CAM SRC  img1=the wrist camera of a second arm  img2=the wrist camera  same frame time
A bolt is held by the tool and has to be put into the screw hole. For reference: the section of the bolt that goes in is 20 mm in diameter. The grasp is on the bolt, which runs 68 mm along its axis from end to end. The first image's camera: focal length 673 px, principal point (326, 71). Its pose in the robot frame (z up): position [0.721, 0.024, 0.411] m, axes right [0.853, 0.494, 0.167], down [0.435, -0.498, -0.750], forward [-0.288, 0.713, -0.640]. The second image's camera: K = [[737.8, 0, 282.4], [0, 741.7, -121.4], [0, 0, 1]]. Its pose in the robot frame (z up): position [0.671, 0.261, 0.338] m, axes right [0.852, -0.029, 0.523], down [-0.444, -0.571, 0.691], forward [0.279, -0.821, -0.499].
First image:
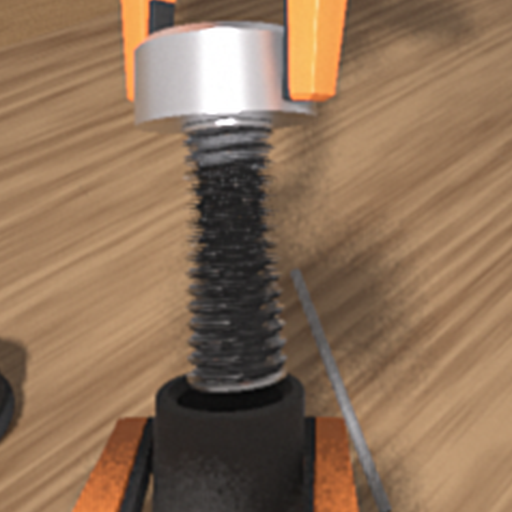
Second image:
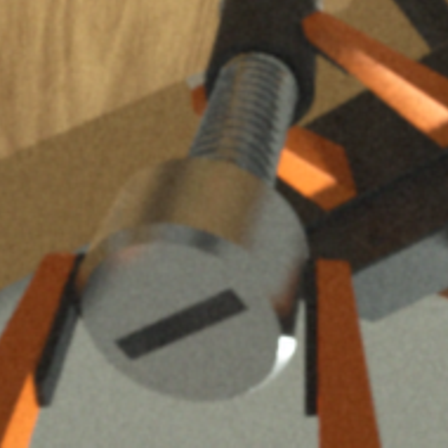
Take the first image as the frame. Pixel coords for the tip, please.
(238, 379)
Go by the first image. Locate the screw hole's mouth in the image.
(231, 388)
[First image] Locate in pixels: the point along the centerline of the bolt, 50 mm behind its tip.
(227, 126)
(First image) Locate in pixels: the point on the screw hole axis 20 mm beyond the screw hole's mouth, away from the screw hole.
(232, 282)
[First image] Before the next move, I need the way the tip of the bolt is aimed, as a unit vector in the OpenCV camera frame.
[0.07, 0.98, -0.19]
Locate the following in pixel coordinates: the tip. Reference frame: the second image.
(258, 85)
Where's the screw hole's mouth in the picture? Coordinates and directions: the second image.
(259, 89)
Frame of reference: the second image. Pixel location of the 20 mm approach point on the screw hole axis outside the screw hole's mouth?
(251, 142)
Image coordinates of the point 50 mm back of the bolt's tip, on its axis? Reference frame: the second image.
(207, 240)
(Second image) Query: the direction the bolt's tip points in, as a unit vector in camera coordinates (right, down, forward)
[0.16, -0.32, 0.93]
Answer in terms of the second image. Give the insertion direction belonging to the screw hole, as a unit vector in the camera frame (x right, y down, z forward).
[0.06, -0.34, 0.94]
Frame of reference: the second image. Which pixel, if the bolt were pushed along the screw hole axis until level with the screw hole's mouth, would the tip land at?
(259, 82)
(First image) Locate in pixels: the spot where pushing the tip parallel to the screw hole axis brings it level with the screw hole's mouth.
(238, 385)
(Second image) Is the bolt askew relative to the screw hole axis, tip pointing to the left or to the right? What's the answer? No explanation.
right
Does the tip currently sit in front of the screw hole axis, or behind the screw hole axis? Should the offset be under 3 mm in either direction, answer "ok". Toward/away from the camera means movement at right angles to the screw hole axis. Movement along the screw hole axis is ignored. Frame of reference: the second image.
ok
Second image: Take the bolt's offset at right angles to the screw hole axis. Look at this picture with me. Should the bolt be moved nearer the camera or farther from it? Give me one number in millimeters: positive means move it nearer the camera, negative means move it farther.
-2.0 mm
